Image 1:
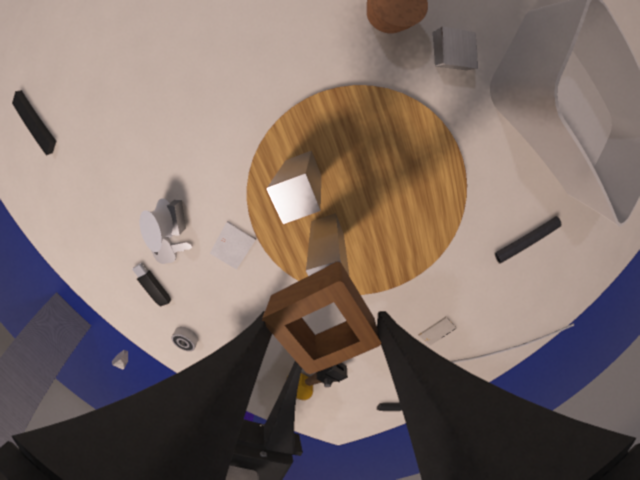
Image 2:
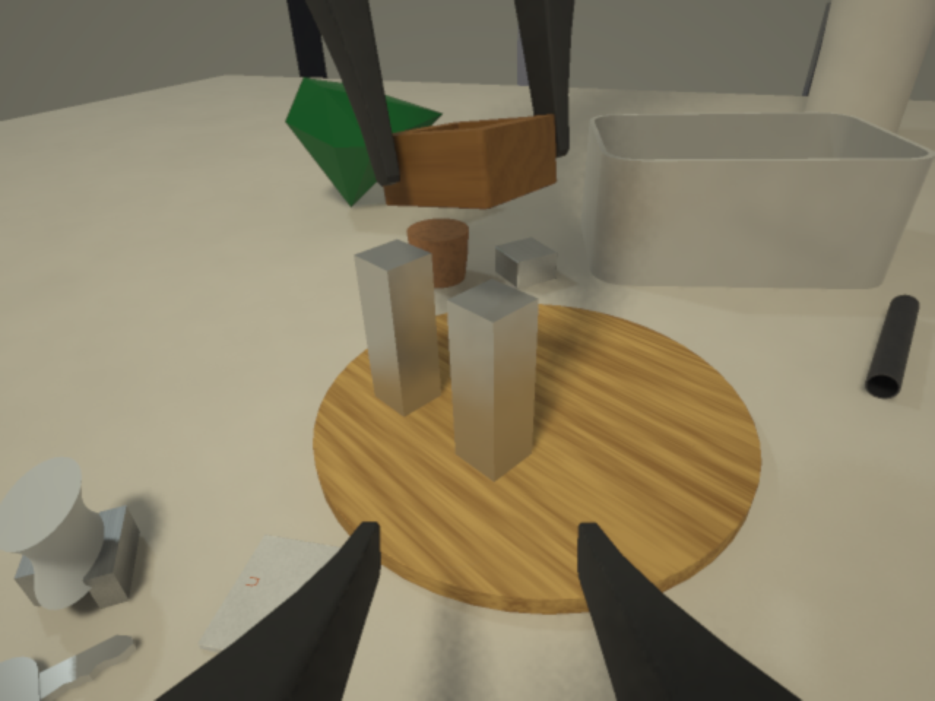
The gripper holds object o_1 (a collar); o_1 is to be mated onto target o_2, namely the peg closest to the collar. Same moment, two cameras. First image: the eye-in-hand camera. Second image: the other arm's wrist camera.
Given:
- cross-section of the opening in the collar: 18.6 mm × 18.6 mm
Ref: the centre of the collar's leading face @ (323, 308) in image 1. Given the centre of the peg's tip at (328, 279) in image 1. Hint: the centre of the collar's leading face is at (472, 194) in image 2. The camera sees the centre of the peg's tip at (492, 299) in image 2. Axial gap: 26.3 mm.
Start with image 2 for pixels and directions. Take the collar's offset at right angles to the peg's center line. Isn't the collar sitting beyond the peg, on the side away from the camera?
Yes

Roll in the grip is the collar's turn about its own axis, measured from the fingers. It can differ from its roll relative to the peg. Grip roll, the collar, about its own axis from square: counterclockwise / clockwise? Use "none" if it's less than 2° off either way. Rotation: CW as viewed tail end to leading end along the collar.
Counterclockwise

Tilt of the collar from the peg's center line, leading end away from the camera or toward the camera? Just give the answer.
Toward

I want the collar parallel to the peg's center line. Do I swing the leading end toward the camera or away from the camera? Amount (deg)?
Away, 9°

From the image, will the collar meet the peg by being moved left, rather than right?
No

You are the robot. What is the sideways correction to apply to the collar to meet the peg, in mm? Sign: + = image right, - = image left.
+4.5 mm

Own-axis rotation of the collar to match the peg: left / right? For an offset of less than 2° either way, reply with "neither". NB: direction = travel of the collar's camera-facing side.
Left

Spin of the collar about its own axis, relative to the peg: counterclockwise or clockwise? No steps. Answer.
Counterclockwise

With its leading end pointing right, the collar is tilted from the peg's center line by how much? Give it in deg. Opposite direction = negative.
+5

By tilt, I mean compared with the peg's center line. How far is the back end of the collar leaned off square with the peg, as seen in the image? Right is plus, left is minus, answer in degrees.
-5°
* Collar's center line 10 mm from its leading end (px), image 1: (323, 324)
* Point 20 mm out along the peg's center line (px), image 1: (329, 308)
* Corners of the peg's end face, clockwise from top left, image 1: (305, 270), (340, 260), (351, 287), (318, 296)
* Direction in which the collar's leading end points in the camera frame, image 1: [0.03, -0.31, 0.95]
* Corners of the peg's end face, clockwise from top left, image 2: (446, 300), (491, 278), (538, 298), (493, 322)
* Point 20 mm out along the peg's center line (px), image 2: (492, 225)
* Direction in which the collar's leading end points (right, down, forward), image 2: [0.11, 0.90, 0.42]
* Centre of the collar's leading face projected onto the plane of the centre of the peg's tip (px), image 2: (475, 292)
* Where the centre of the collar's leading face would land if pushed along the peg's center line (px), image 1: (323, 269)

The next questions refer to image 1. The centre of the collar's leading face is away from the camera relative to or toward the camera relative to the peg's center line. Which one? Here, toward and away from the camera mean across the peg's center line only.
Toward

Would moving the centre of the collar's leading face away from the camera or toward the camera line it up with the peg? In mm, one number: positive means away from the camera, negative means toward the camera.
+5.6

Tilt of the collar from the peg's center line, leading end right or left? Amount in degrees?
0°
